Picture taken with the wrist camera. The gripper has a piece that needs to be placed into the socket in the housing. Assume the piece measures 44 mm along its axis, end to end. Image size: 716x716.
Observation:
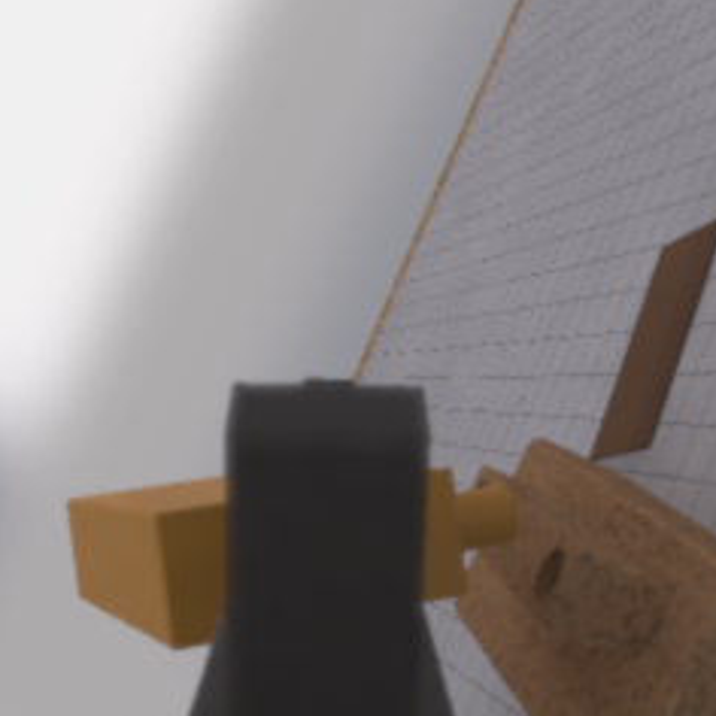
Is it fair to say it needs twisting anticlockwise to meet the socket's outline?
No

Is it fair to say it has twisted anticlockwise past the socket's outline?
Yes

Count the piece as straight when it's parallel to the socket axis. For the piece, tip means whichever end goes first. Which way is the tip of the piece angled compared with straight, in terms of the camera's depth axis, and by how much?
Away from the camera, 11°

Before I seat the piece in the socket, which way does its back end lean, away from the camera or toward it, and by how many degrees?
Toward the camera, by 11 degrees.

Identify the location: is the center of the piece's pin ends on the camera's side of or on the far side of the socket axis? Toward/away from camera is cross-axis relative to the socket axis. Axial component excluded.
Camera's side

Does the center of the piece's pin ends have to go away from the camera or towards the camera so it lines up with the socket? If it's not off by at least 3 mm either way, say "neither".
Away

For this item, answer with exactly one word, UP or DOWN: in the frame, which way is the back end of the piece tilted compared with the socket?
DOWN

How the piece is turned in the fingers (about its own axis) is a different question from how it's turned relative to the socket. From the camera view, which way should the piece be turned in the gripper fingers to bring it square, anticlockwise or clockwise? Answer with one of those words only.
clockwise

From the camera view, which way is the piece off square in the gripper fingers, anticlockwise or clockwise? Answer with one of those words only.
anticlockwise
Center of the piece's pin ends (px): [440, 508]
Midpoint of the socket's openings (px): [508, 534]
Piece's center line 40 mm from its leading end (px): [145, 557]
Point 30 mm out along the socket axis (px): [314, 448]
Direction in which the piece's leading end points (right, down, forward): [0.93, -0.12, 0.34]
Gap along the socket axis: 12.4 mm
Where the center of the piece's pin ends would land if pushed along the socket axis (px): [521, 544]
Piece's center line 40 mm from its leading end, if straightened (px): [163, 385]
